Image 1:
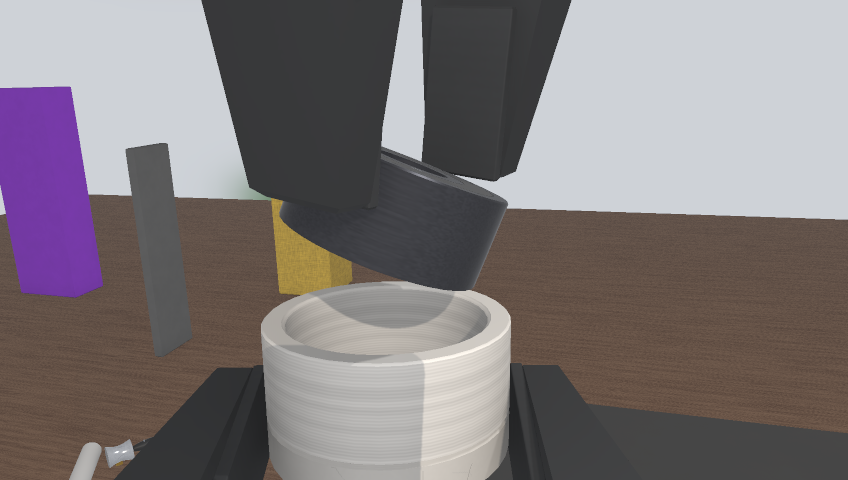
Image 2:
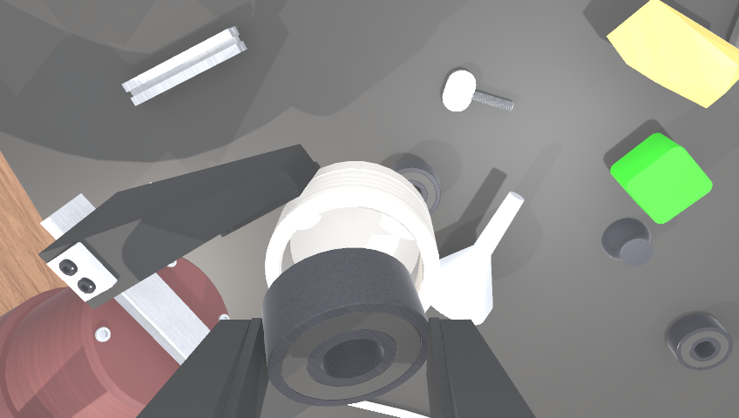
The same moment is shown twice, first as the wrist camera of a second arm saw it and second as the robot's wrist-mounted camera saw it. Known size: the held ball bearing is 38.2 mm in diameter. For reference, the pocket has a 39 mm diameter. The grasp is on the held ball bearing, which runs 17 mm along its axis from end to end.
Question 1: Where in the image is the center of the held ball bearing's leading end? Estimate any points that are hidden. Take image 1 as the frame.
[378, 246]
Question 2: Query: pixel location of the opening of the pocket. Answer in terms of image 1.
[387, 314]
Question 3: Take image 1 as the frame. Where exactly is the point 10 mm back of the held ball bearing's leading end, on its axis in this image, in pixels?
[398, 196]
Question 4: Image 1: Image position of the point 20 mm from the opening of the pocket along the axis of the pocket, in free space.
[384, 213]
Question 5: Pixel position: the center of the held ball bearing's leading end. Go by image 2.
[339, 303]
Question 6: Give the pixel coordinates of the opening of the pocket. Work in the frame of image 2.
[352, 273]
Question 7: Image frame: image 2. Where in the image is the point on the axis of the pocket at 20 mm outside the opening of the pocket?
[348, 315]
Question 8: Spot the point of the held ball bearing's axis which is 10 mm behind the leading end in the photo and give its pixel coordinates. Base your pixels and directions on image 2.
[347, 336]
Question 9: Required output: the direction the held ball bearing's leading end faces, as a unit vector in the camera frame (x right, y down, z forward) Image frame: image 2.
[-0.22, -0.63, 0.74]
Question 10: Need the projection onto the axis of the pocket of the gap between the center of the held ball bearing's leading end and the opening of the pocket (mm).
14.2
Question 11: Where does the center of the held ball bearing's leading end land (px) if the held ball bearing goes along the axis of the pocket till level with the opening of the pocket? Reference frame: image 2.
[343, 275]
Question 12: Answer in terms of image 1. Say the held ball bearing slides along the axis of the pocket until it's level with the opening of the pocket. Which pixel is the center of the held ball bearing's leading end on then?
[380, 318]
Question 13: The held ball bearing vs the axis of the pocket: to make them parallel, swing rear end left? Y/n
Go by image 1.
Yes
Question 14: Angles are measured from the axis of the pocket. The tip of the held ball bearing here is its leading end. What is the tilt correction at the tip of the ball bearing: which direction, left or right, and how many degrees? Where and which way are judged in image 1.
Right, 22°
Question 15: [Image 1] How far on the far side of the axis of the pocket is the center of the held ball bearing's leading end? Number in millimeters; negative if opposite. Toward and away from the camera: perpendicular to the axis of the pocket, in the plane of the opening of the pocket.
-2.3
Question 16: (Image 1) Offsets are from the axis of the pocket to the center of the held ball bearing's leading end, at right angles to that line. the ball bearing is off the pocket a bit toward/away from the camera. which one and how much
toward, 2.3 mm
